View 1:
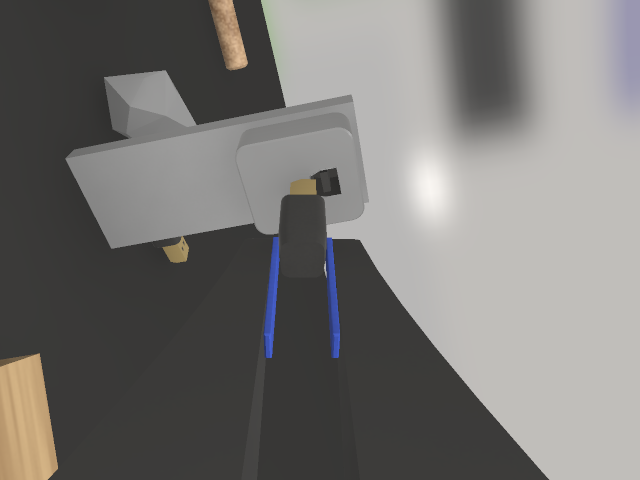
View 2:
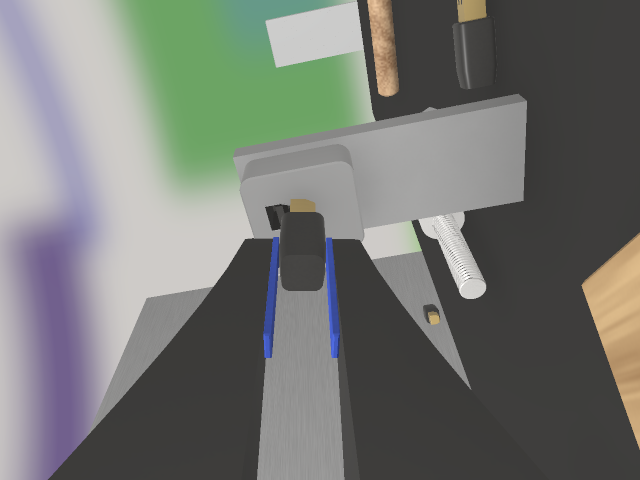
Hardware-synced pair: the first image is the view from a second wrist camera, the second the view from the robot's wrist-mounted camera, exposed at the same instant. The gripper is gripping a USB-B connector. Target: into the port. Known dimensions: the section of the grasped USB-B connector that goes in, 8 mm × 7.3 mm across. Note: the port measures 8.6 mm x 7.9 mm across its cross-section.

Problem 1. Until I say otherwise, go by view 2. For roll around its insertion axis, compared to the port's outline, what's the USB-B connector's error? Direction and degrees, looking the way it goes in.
Clockwise 12.4°

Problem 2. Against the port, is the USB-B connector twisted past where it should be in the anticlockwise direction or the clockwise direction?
clockwise

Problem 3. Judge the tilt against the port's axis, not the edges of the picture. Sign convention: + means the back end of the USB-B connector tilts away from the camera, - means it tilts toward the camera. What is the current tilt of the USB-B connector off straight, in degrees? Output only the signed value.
-2.3

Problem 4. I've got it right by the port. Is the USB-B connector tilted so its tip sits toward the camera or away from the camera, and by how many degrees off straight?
Tip away from the camera, 2.3°

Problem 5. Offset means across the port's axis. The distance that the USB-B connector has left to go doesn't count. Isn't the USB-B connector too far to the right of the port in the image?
Yes

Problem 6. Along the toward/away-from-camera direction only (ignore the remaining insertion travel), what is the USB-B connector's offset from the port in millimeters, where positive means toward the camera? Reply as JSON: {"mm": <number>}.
{"mm": 2.6}

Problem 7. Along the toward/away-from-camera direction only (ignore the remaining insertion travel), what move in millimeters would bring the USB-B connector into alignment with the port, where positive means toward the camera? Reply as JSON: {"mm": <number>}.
{"mm": -2.6}
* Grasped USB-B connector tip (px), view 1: (303, 190)
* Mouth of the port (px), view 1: (325, 183)
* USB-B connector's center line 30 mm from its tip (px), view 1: (302, 252)
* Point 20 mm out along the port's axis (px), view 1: (328, 218)
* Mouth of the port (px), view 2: (281, 216)
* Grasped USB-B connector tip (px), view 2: (302, 210)
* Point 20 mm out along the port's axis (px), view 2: (278, 254)
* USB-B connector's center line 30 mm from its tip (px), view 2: (302, 266)
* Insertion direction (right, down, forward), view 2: [-0.03, -0.54, 0.84]
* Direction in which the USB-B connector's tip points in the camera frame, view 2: [-0.03, -0.51, 0.86]
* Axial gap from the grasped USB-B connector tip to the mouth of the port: 0.3 mm
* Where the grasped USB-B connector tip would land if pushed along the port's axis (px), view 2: (302, 210)
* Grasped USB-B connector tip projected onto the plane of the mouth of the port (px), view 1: (303, 190)
